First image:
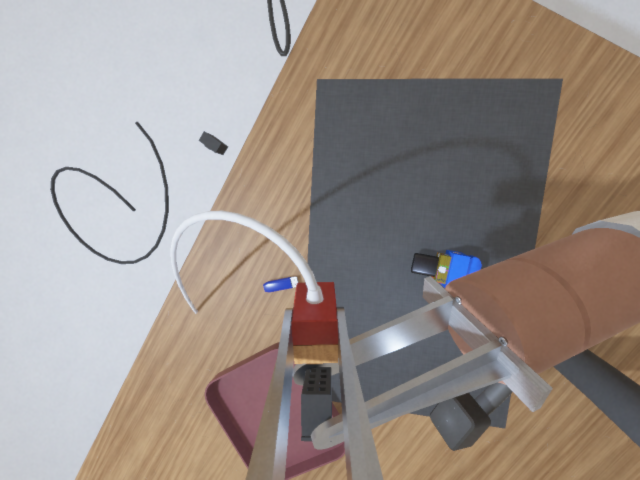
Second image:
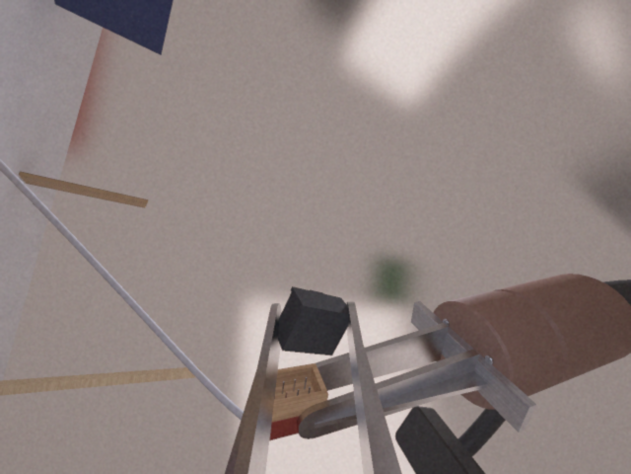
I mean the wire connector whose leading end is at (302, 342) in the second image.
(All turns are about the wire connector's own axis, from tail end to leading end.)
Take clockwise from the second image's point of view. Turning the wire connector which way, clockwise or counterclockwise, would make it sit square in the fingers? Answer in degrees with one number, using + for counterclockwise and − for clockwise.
-25

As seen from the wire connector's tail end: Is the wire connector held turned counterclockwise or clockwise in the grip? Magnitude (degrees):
25 degrees counterclockwise

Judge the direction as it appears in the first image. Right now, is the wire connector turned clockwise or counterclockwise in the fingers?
Clockwise

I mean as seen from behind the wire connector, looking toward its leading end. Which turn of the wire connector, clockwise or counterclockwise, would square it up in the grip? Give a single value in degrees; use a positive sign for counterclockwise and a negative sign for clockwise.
-25
